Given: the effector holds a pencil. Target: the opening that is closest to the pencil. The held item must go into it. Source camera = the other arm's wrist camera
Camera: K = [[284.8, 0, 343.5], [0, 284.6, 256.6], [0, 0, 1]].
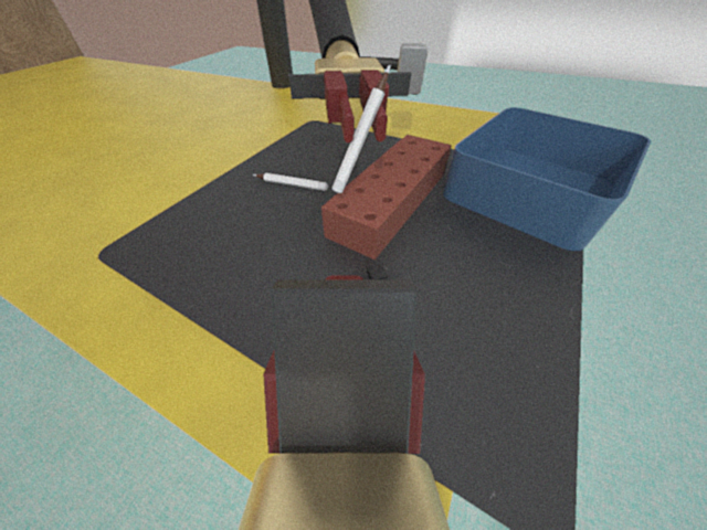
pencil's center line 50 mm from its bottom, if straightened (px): (333, 137)
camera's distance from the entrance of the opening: 28.1 cm
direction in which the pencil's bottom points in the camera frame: [-0.40, 0.84, 0.38]
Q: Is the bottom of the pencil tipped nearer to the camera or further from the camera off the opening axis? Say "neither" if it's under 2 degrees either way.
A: nearer
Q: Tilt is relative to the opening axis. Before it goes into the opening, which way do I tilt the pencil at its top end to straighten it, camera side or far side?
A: Camera side
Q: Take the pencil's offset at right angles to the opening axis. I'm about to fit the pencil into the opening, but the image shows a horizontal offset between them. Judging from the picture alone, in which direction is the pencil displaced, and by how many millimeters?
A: Left, 5 mm.
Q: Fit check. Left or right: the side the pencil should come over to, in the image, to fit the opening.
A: Right
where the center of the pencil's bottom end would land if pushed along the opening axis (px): (337, 205)
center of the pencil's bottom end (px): (336, 191)
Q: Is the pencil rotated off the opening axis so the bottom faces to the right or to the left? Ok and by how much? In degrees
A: left, 26 degrees
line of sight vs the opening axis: 54 degrees
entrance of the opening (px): (342, 205)
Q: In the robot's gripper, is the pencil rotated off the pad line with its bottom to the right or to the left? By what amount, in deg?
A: left, 25 degrees
